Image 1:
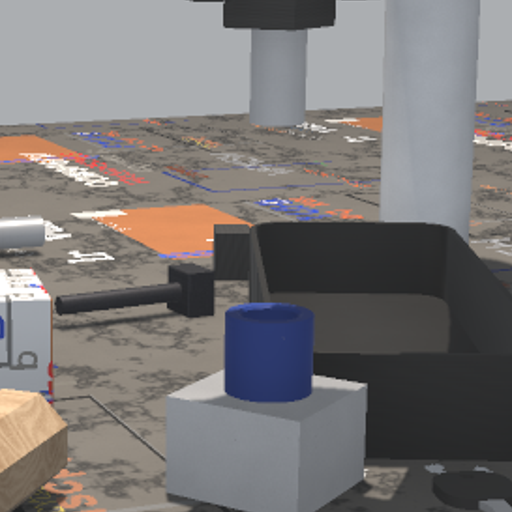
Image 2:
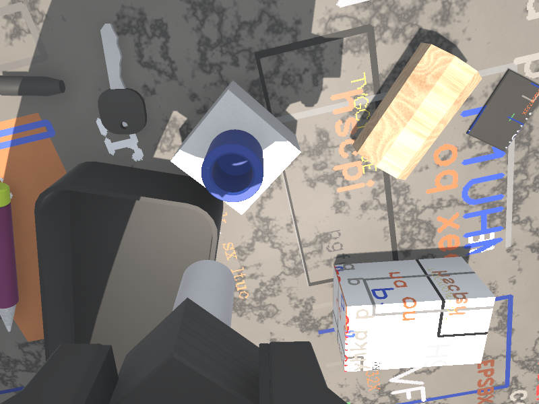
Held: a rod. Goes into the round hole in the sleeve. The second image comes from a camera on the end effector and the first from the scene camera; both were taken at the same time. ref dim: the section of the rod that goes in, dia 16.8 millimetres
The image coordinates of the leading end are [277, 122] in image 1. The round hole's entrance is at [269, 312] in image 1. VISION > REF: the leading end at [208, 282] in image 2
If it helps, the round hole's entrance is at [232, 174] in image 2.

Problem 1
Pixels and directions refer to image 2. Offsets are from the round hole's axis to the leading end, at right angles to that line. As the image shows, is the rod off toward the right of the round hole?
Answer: No
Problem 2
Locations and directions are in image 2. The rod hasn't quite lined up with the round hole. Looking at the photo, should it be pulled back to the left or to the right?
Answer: It should be pulled back to the right.
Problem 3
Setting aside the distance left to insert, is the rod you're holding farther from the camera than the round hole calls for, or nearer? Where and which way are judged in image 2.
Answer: Farther
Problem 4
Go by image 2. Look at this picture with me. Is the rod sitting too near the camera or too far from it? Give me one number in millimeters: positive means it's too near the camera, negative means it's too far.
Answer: -16 mm
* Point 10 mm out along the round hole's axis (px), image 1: [270, 280]
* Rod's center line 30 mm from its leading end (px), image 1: [279, 23]
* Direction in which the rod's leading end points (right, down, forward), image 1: [0.01, 0.97, 0.24]
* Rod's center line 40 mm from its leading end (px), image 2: [187, 387]
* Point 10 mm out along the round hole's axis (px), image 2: [230, 183]
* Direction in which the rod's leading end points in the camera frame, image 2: [-0.02, -0.42, 0.91]
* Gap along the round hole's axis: 56 mm
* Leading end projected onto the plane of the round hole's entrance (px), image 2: [223, 206]
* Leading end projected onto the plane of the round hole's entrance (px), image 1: [272, 300]
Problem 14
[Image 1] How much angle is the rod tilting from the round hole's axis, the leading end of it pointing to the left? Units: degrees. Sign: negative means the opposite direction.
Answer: -0.1
